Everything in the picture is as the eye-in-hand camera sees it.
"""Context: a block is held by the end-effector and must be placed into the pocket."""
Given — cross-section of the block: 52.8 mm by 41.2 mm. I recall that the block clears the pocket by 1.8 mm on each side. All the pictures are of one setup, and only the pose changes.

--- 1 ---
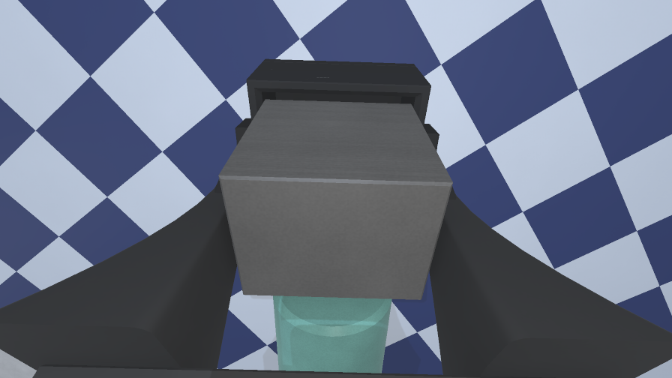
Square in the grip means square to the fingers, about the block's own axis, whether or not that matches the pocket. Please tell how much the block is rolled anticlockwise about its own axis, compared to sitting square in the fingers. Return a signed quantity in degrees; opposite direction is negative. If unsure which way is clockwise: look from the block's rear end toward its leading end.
0

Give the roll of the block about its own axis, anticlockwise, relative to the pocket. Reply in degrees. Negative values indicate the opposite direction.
0

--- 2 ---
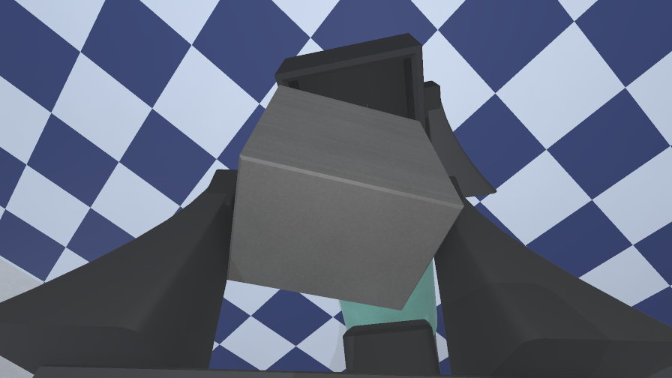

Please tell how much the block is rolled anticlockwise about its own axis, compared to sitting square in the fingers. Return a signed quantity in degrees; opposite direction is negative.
-13

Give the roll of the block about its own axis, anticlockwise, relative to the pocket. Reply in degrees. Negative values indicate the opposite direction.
-26

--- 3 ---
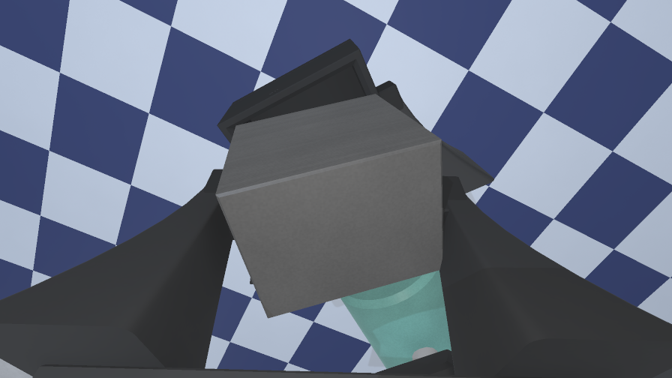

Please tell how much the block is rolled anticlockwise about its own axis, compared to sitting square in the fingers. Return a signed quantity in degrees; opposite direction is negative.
12

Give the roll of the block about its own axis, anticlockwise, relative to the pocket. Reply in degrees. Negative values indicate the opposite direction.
-17

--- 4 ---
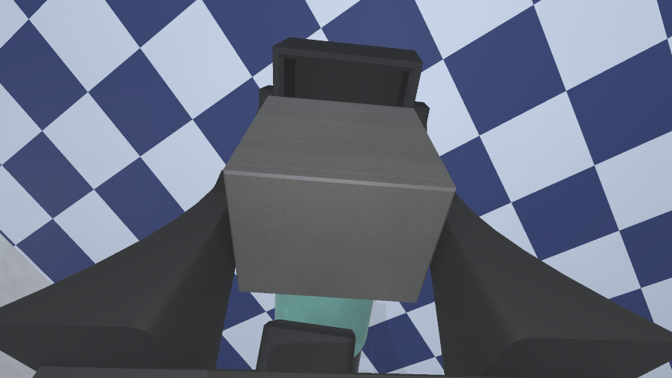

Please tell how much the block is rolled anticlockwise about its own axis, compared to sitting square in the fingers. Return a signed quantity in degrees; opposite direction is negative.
-3

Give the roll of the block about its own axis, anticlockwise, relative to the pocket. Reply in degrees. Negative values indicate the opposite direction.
0
